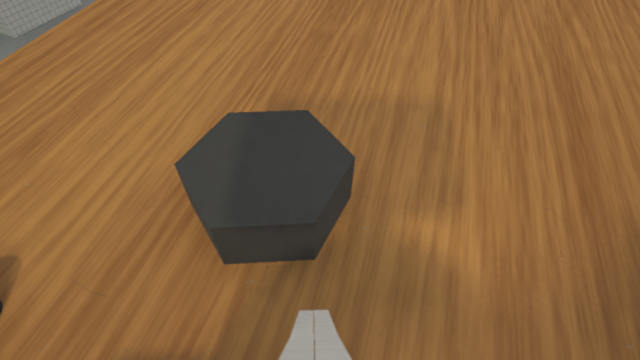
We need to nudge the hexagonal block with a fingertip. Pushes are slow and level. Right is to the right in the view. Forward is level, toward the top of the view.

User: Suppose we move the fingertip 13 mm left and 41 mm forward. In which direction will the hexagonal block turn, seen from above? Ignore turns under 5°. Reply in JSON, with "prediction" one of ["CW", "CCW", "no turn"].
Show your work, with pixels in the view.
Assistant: The push goes from (314, 329) to (276, 207).
In the view, it goes mostly up.
The center of mass is at (268, 181).
The push's line passes through the center of mass.
Pushing up, through the center of mass, slides it with almost no turn.
Answer: {"prediction": "no turn"}

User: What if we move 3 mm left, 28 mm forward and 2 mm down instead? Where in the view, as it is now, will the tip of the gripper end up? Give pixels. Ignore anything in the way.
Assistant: (306, 243)

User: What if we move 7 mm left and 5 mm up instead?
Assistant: (286, 322)
